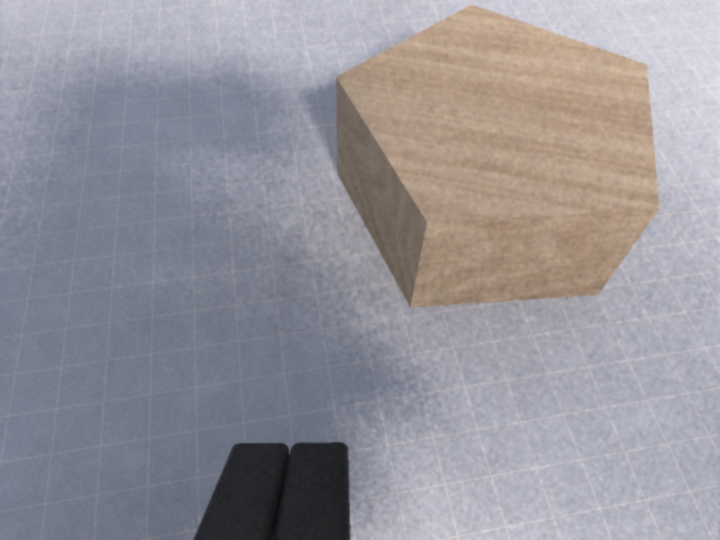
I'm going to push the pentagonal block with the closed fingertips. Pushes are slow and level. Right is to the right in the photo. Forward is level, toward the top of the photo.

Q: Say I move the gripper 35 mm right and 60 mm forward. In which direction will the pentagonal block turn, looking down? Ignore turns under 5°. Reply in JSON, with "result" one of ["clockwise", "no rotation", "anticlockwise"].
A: {"result": "no rotation"}

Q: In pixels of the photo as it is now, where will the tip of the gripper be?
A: (447, 230)
